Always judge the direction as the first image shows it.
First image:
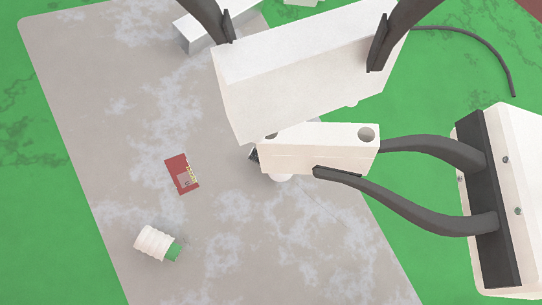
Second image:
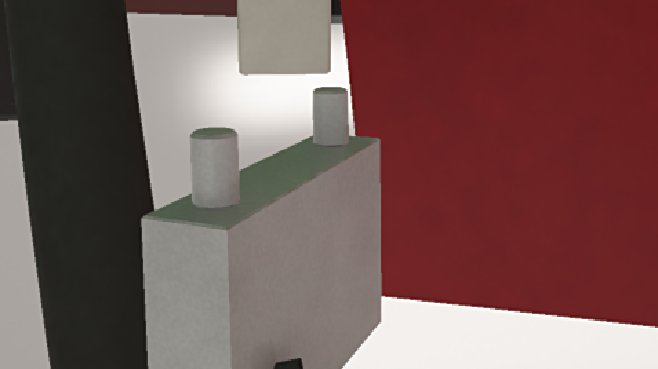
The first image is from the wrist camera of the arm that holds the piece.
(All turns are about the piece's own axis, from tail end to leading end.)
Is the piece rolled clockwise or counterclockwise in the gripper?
counterclockwise
